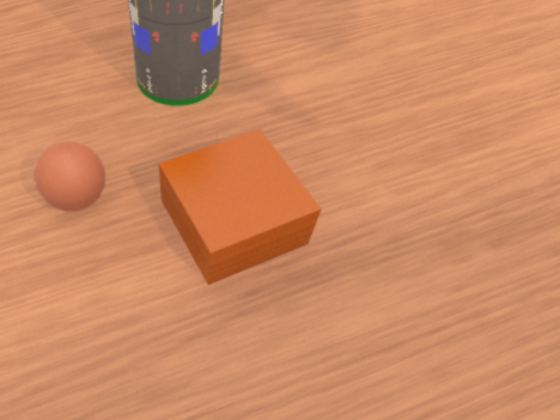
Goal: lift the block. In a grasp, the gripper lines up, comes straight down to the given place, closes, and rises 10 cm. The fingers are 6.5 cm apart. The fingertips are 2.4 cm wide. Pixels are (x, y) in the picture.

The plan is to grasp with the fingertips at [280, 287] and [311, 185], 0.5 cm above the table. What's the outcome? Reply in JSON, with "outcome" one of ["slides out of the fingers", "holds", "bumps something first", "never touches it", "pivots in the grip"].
{"outcome": "slides out of the fingers"}
